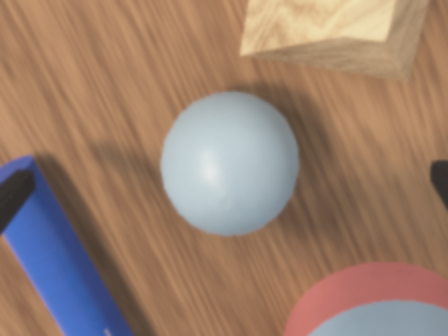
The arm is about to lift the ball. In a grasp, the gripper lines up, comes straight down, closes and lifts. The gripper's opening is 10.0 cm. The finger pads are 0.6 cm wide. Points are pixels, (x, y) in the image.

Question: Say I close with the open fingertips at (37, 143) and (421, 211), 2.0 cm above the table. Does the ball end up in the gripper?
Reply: Yes.
